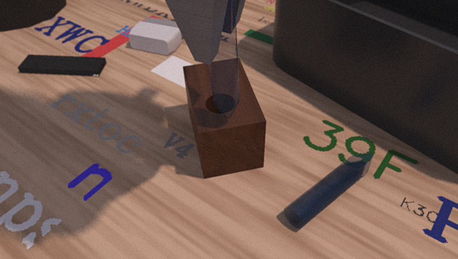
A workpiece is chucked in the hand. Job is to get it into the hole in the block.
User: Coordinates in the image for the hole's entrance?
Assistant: x=220, y=103

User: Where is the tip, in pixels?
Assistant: x=227, y=116

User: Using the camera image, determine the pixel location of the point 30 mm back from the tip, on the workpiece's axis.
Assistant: x=223, y=58

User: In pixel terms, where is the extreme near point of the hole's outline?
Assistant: x=220, y=113

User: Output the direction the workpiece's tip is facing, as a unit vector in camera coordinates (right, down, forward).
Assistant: [0.06, 0.71, 0.70]

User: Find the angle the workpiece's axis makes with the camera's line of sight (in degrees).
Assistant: 47 degrees

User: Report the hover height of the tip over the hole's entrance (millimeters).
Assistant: 3.2 mm

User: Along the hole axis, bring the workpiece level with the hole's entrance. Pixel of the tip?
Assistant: x=228, y=121

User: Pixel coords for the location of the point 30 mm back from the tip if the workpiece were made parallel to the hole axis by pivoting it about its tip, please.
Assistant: x=225, y=58

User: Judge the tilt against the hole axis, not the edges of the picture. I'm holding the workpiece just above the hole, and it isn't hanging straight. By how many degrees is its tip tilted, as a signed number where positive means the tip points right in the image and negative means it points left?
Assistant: 2°

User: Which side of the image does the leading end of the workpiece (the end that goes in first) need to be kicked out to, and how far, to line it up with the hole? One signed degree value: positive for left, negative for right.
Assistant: 2°

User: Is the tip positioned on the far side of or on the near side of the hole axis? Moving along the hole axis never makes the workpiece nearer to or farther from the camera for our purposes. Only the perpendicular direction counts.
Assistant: near side

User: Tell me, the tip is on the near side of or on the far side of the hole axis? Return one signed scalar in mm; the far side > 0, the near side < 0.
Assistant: -12.7

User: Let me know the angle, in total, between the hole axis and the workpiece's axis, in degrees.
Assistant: 2 degrees
